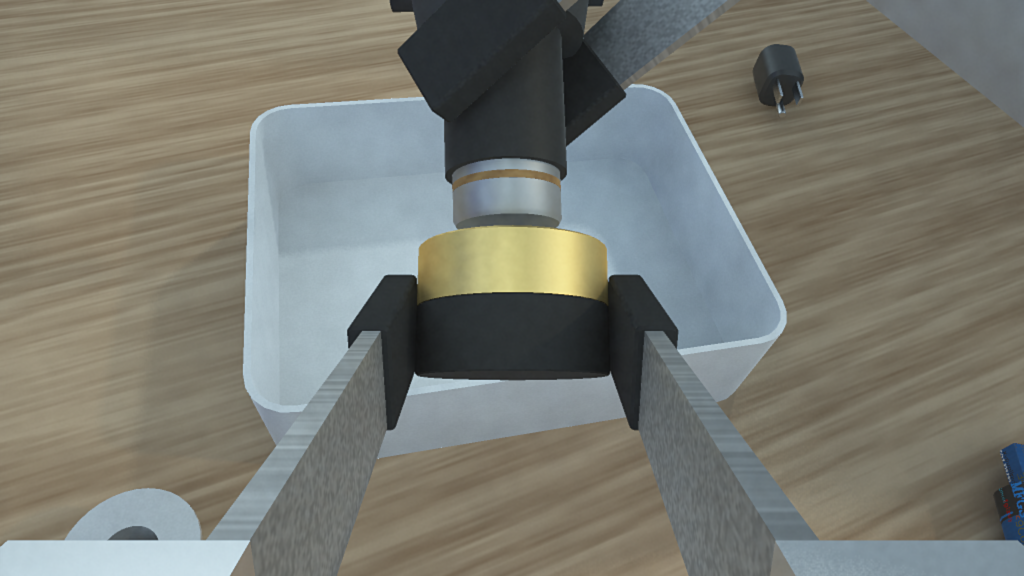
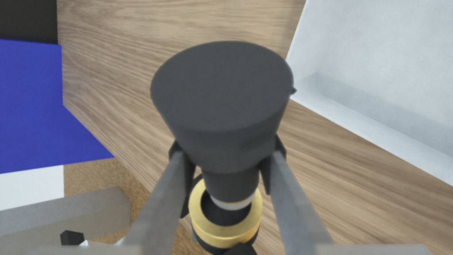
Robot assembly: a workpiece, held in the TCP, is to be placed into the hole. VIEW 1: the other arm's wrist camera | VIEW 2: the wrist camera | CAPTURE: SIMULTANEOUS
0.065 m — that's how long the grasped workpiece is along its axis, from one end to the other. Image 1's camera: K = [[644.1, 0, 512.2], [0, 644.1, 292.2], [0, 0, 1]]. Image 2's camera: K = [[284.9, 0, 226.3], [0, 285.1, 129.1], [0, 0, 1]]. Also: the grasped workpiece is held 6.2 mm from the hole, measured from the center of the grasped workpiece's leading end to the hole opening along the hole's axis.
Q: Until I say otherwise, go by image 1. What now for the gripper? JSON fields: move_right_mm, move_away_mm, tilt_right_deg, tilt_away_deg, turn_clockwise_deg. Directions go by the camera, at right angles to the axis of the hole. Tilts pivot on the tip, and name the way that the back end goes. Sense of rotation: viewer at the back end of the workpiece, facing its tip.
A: {"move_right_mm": 1.0, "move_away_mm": -4.3, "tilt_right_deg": 2, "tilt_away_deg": 3, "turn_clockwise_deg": 0}
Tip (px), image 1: (507, 225)
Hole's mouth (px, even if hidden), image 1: (512, 250)
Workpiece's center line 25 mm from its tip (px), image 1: (503, 106)
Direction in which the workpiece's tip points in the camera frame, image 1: [0.03, 0.99, -0.12]
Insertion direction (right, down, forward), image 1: [0.00, 0.98, -0.18]
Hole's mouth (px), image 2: (225, 201)
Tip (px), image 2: (232, 189)
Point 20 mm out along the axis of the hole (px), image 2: (225, 179)
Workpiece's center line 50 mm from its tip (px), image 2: (224, 114)
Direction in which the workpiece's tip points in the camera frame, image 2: [0.07, 0.67, 0.74]
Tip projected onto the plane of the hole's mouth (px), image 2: (232, 196)
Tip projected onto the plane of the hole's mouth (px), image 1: (507, 255)

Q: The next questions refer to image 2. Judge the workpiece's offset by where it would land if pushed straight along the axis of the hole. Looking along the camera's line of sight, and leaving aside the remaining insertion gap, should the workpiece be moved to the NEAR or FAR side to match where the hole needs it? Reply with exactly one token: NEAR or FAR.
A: NEAR

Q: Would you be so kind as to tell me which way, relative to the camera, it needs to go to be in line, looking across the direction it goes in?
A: Toward the camera
